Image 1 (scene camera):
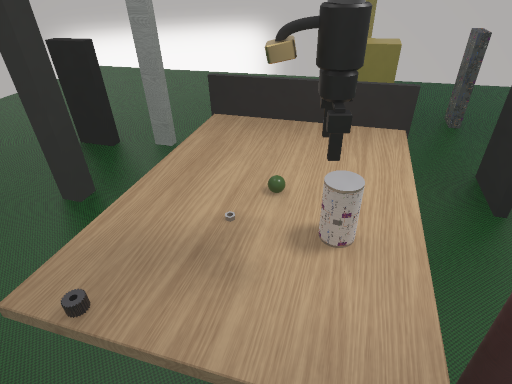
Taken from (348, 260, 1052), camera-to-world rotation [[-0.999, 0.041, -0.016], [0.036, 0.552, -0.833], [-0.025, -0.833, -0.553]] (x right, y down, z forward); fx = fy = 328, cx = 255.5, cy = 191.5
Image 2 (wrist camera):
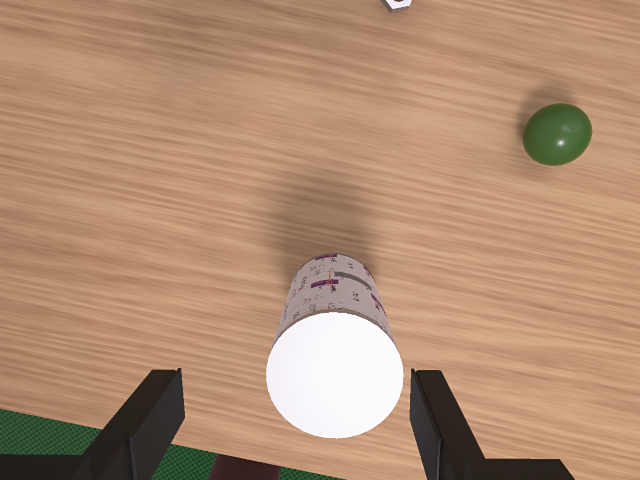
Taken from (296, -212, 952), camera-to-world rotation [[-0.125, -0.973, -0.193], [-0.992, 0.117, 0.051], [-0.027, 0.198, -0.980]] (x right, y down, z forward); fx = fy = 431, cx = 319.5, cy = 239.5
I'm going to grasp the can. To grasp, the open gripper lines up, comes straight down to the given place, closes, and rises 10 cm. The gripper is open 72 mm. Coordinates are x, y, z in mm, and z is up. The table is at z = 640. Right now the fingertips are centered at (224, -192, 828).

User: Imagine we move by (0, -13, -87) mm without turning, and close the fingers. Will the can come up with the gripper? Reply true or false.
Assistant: false
